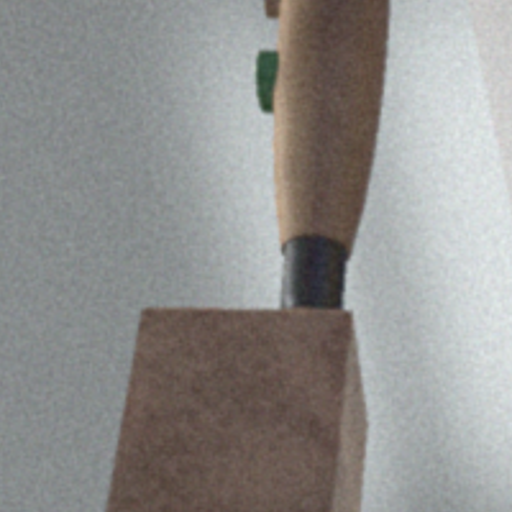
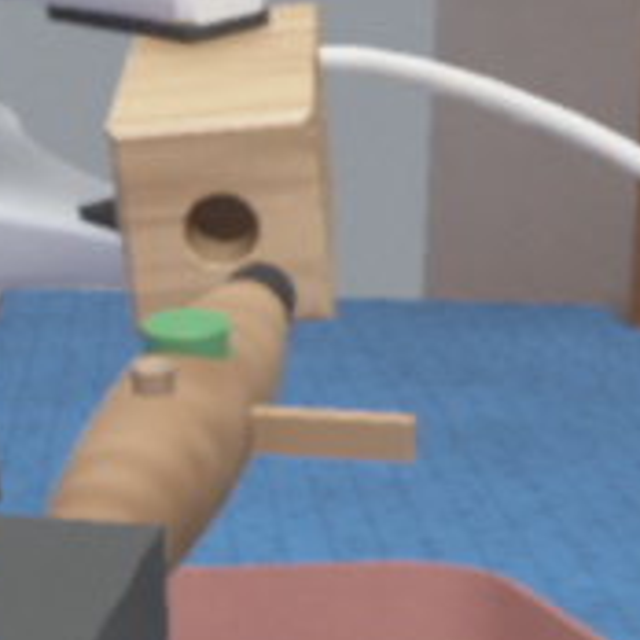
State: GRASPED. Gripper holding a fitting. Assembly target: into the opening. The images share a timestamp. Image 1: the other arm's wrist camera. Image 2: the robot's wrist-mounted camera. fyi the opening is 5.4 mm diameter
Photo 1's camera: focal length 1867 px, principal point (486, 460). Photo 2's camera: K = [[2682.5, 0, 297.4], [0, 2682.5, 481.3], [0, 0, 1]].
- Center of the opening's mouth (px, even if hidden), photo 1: (264, 361)
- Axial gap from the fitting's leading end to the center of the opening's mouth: 0.7 cm
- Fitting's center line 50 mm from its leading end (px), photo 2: (66, 606)
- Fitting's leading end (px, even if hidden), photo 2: (262, 292)
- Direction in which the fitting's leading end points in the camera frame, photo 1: [-0.03, 0.92, -0.39]
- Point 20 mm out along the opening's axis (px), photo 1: (289, 165)
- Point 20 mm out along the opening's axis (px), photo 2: (208, 323)
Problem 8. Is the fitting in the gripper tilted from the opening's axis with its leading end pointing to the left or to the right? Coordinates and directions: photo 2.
Right
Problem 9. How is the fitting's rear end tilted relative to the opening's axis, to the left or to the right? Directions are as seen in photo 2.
Left
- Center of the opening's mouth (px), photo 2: (221, 230)
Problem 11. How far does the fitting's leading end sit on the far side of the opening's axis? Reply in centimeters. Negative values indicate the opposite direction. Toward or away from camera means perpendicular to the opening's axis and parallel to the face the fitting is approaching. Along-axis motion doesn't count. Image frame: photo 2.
+0.2
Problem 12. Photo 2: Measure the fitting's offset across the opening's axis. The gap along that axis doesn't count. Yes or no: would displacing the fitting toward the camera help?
Yes
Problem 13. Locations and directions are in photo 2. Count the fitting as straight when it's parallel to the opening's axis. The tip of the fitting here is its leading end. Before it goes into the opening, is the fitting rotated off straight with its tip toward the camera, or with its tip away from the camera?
It's rotated with its tip toward the camera.
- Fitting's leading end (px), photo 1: (310, 317)
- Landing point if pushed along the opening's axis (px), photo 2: (265, 263)
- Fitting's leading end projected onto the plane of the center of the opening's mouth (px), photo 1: (303, 384)
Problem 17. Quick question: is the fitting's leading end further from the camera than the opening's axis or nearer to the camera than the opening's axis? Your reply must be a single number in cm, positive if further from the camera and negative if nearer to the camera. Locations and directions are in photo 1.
+0.2
